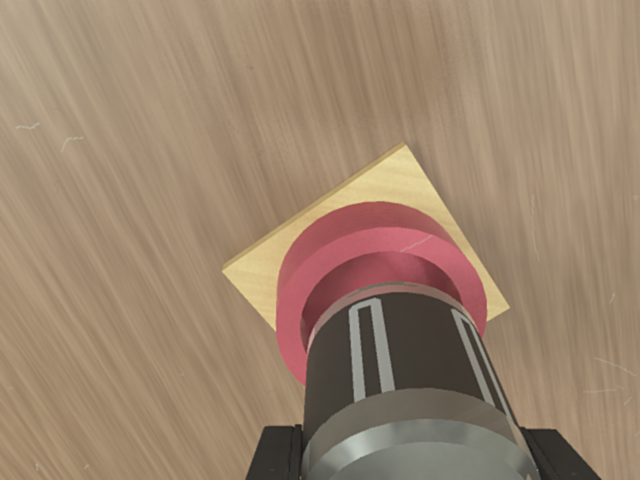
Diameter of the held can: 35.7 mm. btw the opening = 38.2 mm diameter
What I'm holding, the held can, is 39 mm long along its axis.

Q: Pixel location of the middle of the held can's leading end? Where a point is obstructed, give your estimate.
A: [392, 348]
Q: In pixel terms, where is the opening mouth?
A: [382, 325]
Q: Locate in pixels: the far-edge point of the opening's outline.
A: [402, 387]
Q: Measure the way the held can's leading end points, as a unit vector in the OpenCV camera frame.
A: [0.02, -0.45, 0.89]
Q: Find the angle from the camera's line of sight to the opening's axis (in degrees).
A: 34°
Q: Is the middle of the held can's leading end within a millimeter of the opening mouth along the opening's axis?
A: No
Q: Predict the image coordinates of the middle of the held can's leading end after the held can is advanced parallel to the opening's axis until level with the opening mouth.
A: [383, 321]
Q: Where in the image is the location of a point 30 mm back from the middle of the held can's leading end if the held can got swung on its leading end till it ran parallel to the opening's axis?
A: [427, 460]
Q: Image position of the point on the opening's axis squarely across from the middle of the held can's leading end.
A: [390, 352]
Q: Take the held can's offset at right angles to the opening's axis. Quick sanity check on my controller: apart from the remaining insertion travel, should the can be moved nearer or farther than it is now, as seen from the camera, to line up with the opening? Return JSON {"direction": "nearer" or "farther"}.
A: {"direction": "farther"}
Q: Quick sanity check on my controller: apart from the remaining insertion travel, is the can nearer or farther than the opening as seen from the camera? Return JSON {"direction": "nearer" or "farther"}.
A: {"direction": "nearer"}
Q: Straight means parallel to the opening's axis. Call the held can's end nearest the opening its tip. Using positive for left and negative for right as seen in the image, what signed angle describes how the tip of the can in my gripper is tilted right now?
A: -5°
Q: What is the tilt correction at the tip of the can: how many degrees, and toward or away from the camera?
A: 2° away from the camera
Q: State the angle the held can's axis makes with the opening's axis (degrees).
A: 5°
